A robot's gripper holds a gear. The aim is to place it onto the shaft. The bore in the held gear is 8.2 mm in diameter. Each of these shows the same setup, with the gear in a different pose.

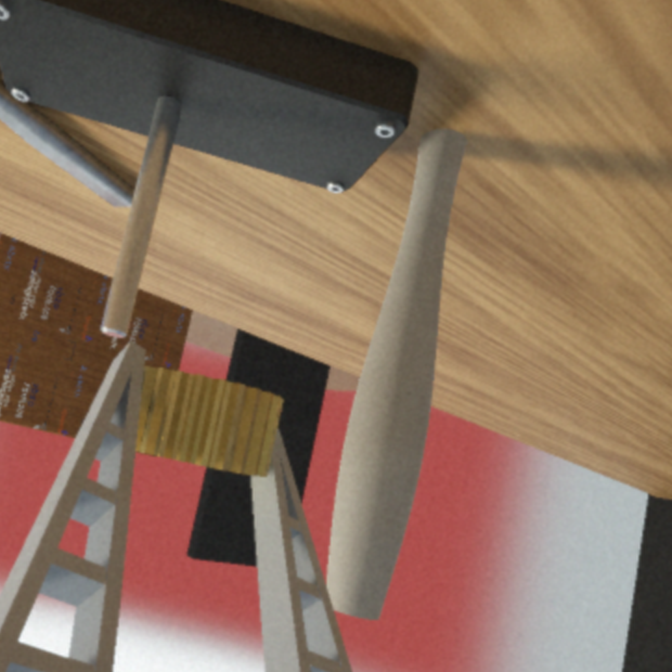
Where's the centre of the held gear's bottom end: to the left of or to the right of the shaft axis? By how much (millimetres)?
right, 25.9 mm
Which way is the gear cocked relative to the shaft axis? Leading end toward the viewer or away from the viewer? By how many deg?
toward, 2°
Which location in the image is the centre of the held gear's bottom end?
[206, 384]
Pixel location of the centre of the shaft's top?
[113, 334]
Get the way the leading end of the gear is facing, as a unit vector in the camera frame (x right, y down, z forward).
[0.21, -0.98, 0.07]
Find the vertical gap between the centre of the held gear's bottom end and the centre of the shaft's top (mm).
10.3 mm

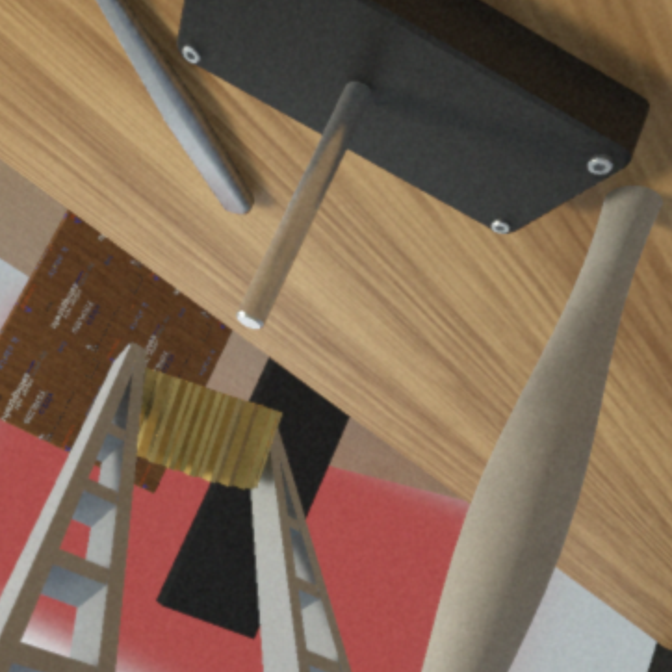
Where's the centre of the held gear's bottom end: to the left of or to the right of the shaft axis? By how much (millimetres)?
left, 1.9 mm
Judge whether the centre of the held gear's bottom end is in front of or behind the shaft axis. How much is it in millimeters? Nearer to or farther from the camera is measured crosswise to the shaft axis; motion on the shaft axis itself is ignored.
behind, 3.5 mm
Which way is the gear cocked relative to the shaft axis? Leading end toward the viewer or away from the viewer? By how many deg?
toward, 12°
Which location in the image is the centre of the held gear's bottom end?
[208, 388]
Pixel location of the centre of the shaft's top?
[248, 322]
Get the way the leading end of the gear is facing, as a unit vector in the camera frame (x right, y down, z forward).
[0.32, -0.95, -0.03]
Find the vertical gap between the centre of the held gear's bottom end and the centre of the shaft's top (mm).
17.8 mm

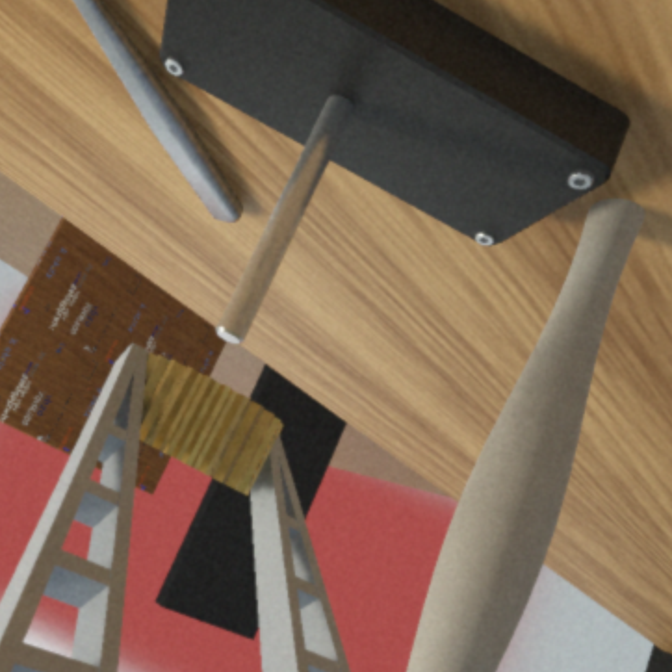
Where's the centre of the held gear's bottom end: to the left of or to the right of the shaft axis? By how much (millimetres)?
right, 2.3 mm
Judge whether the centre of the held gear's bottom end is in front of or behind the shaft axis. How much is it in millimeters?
behind, 3.5 mm
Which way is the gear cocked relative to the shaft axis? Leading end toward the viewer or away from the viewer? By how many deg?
toward, 5°
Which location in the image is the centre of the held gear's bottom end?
[213, 390]
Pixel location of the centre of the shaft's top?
[228, 337]
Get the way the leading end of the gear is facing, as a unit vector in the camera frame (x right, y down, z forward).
[0.46, -0.88, 0.09]
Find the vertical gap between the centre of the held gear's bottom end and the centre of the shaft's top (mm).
12.3 mm
